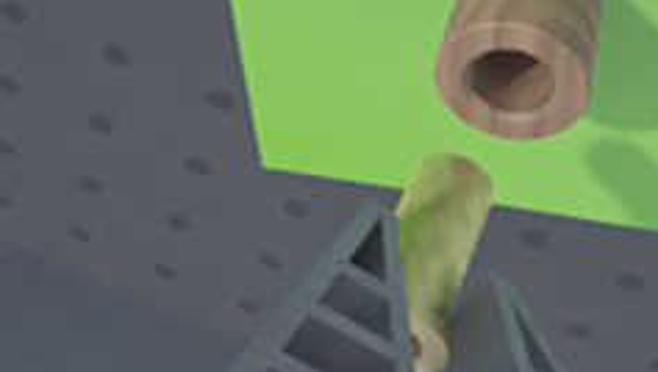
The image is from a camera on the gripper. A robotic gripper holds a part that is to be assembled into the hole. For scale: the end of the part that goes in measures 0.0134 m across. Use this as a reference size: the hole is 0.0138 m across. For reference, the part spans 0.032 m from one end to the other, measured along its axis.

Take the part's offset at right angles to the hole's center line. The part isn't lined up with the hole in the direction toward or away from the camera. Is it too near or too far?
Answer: Too far

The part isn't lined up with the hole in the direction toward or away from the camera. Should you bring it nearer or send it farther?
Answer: Nearer

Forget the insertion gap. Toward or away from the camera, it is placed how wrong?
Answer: Too far away from the camera

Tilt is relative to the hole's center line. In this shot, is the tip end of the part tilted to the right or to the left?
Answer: It's tilted to the right.

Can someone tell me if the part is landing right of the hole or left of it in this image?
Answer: It's landing left of it.

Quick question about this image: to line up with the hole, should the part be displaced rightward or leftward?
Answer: It should be displaced rightward.

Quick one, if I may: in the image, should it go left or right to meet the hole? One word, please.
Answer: right
